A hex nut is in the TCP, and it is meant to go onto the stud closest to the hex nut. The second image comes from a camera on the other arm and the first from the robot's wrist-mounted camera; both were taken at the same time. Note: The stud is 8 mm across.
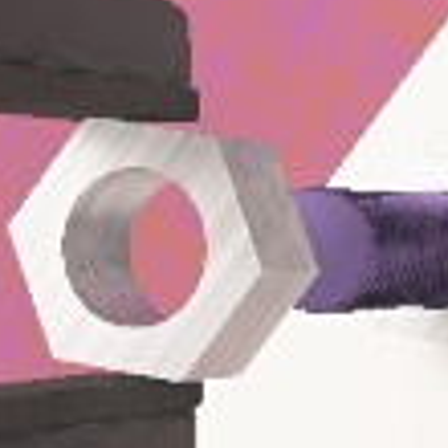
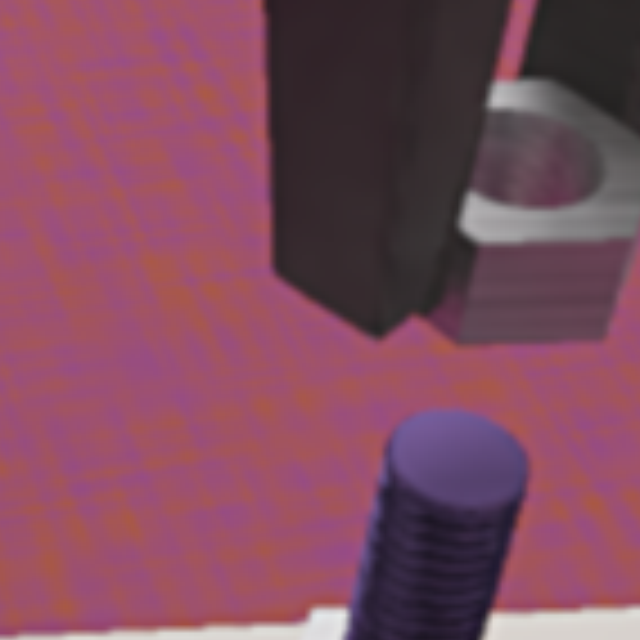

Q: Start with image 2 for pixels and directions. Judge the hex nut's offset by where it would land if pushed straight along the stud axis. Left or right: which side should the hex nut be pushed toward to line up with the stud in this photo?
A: right
